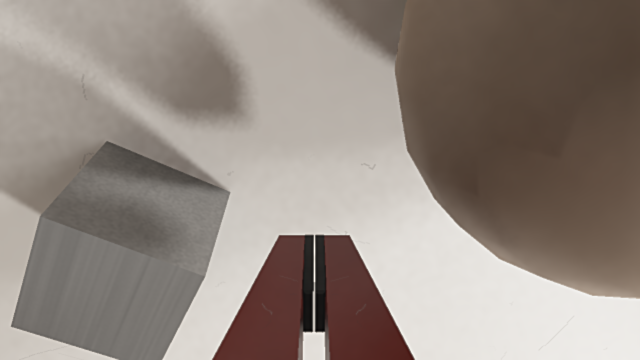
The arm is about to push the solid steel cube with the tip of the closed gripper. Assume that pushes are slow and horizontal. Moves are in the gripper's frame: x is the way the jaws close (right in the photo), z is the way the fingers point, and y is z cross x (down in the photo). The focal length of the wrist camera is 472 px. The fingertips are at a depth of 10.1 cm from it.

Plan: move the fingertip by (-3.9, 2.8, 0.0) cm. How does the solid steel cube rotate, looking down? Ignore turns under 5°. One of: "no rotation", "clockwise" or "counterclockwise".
clockwise

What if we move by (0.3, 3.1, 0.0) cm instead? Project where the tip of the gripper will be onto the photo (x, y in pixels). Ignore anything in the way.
(325, 351)

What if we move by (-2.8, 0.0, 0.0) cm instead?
(181, 252)
